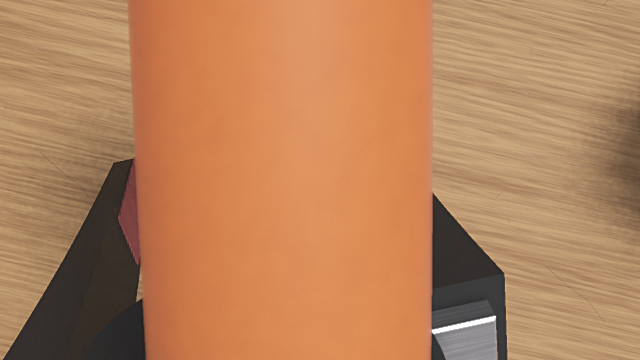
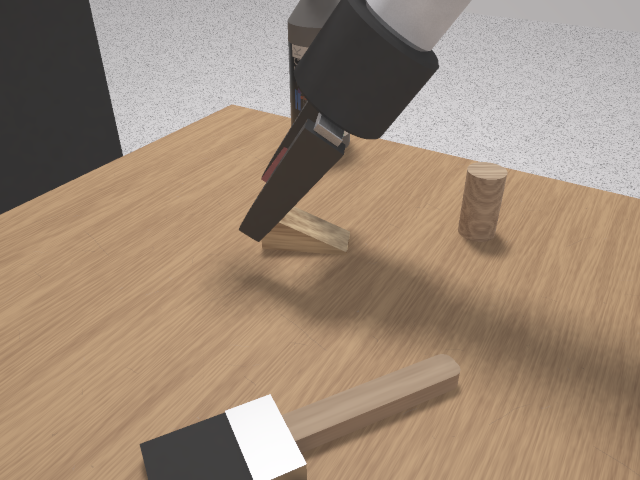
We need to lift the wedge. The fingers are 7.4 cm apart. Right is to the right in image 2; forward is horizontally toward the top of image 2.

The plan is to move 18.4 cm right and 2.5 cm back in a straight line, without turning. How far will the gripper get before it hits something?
About 12.9 cm
